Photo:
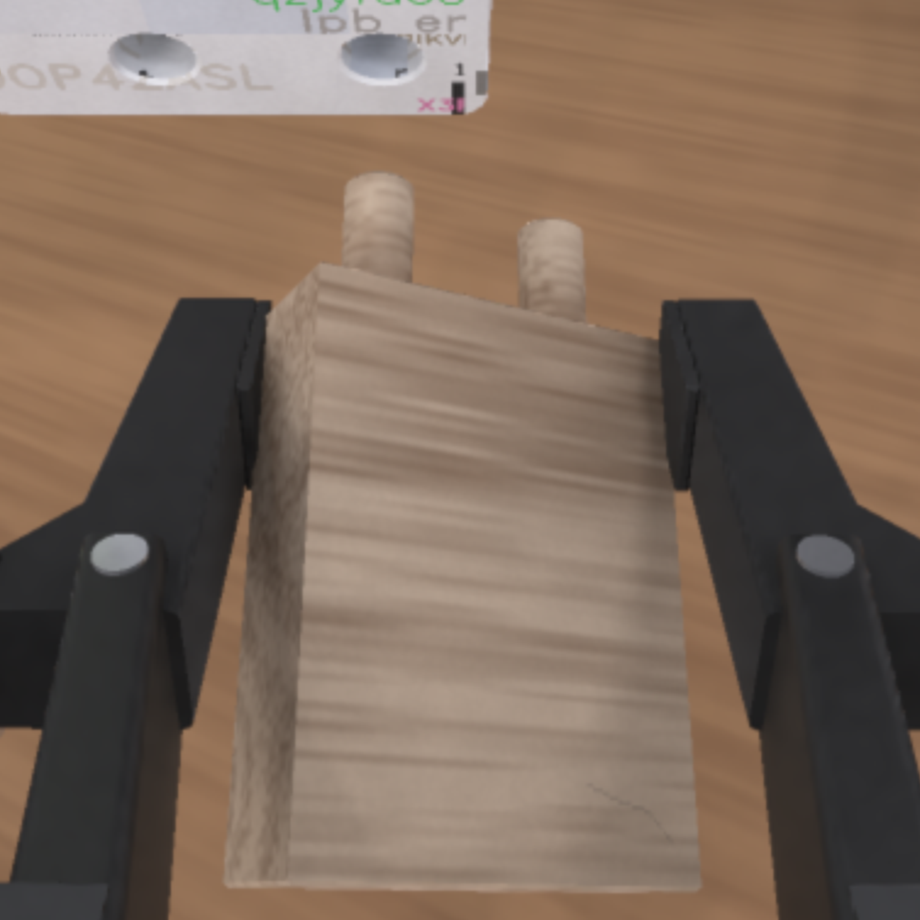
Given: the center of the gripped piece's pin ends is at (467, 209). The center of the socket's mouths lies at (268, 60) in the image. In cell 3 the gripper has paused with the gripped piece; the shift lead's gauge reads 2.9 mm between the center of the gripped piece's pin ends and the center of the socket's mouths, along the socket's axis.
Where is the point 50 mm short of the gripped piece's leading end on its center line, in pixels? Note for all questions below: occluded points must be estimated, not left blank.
(467, 638)
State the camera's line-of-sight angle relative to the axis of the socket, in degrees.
56 degrees
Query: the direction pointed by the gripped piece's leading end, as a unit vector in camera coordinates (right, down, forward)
[0.01, -0.90, 0.43]
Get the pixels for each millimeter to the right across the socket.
10.0
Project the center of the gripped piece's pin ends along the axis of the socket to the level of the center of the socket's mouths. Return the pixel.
(467, 188)
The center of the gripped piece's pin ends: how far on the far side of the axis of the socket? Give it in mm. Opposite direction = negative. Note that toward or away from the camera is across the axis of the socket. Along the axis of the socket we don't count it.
25
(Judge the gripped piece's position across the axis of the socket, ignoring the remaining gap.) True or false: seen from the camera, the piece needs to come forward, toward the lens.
True
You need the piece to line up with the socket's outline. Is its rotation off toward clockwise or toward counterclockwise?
It's off toward clockwise.
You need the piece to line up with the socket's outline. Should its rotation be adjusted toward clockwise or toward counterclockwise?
It should be adjusted toward counterclockwise.
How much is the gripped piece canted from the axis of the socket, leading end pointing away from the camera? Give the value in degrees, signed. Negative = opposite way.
1
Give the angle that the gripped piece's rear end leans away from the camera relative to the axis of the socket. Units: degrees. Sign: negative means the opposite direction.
-1
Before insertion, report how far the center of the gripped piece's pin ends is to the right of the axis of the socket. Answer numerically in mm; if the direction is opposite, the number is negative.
22
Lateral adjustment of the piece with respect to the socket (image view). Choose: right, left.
Left
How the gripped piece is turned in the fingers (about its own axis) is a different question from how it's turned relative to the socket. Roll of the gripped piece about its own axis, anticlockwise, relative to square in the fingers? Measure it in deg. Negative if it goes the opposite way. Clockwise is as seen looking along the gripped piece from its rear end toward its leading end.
-28
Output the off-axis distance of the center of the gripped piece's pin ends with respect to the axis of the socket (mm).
34 mm
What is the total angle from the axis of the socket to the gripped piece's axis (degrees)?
1 degree
